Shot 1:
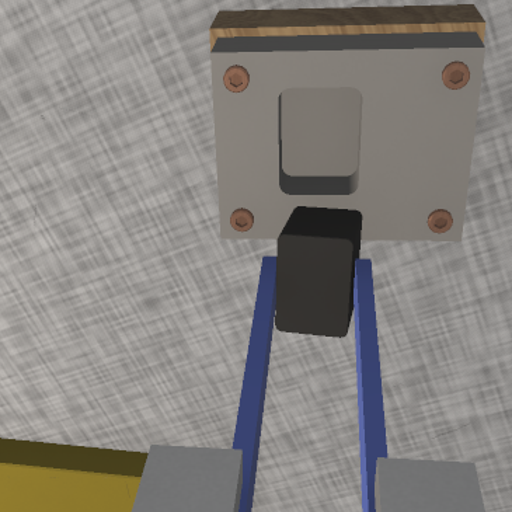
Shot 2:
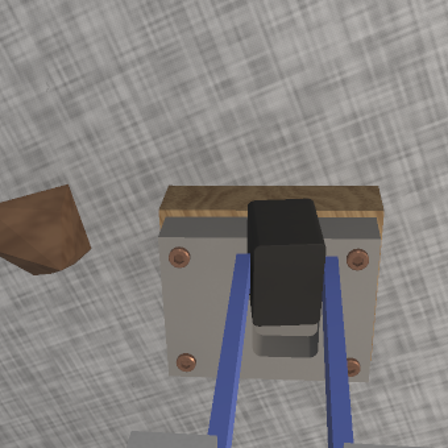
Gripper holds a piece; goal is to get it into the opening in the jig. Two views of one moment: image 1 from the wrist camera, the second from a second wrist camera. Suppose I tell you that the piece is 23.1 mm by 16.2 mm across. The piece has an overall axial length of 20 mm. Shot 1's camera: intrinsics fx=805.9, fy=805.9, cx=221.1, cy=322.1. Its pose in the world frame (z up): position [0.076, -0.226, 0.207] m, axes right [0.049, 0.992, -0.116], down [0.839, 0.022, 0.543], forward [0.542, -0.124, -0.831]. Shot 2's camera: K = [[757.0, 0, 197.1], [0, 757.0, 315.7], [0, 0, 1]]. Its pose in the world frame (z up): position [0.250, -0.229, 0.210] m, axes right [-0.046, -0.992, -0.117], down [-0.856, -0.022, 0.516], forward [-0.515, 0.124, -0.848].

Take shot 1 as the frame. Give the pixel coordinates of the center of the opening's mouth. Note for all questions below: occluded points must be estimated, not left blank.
[319, 143]

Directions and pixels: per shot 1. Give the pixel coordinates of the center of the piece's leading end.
[325, 254]

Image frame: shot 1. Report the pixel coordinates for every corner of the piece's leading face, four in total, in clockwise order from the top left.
[293, 205], [363, 210], [356, 301], [290, 295]

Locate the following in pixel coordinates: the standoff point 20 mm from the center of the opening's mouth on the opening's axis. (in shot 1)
[317, 178]

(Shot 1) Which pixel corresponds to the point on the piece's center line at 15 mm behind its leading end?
[316, 278]

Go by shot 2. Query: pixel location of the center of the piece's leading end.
[279, 239]

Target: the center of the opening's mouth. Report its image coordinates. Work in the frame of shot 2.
[285, 319]

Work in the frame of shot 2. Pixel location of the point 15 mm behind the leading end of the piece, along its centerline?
[285, 273]

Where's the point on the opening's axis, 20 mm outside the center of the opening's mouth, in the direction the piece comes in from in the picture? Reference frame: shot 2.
[284, 360]

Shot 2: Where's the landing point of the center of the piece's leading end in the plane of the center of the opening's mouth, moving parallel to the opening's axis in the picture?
[279, 232]

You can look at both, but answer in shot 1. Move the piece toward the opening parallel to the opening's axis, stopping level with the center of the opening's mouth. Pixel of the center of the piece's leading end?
[325, 246]

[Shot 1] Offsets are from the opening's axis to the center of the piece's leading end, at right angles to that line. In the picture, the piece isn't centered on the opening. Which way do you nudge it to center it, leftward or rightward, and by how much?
Leftward, 2.1 mm

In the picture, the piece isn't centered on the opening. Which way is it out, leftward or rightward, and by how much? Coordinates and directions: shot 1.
Rightward, 2.1 mm

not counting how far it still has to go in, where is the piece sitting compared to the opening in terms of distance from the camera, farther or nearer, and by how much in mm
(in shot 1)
farther, 26.0 mm

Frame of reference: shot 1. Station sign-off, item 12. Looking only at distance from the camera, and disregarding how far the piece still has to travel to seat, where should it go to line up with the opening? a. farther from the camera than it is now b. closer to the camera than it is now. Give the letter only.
b

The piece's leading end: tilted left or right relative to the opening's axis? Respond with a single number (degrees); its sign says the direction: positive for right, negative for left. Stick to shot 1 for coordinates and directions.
7

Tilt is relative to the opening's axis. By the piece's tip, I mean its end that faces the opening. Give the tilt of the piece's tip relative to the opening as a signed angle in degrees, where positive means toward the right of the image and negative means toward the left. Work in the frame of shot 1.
+7°

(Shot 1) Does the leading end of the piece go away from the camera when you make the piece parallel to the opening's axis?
No

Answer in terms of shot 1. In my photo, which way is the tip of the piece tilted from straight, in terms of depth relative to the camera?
Away from the camera

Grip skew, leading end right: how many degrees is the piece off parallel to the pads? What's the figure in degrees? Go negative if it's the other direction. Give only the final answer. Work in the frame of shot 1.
7

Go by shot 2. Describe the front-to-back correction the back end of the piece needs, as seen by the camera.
Leaning toward the camera

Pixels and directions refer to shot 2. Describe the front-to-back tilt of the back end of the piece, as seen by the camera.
Leaning away from the camera
